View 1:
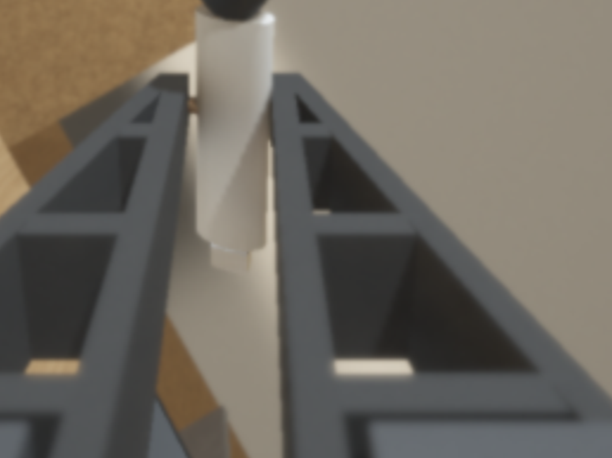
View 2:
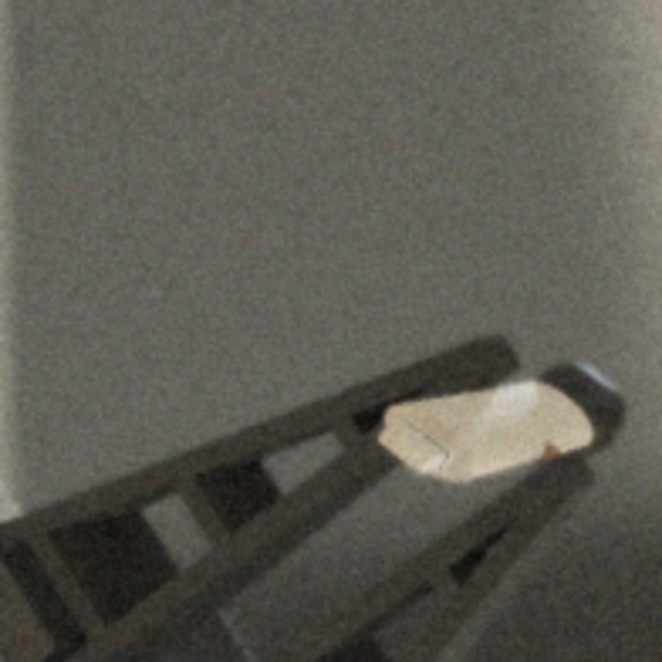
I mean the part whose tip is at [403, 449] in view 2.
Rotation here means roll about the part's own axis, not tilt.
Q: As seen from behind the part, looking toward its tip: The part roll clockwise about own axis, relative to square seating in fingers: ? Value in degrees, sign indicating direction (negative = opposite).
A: 20
